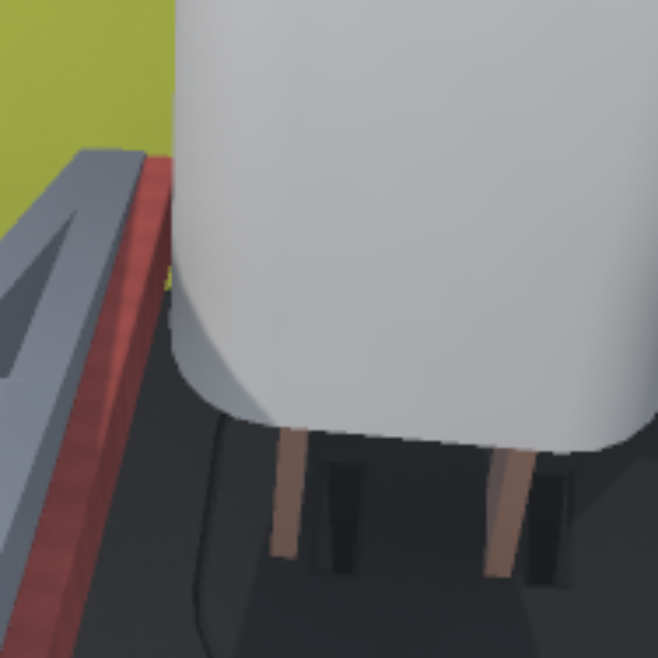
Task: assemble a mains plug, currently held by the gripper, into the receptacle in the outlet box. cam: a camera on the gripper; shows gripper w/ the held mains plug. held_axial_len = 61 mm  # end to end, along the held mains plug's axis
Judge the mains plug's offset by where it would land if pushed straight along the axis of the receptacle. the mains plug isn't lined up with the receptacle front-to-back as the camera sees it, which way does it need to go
back, away from the camera
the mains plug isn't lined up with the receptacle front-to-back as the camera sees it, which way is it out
forward, toward the camera
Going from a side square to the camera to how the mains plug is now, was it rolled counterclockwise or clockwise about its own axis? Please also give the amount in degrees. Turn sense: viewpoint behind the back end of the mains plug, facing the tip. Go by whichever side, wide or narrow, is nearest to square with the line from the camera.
4° counterclockwise
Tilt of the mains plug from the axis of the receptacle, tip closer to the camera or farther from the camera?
closer
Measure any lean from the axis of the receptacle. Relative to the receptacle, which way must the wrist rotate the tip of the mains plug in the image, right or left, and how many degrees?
Right, 5 degrees
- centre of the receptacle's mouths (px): (443, 519)
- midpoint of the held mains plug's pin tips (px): (393, 522)
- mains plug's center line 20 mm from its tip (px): (422, 317)
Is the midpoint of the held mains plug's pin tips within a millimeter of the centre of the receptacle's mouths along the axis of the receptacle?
yes
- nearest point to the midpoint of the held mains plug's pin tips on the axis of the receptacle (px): (443, 512)
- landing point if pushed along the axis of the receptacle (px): (393, 530)
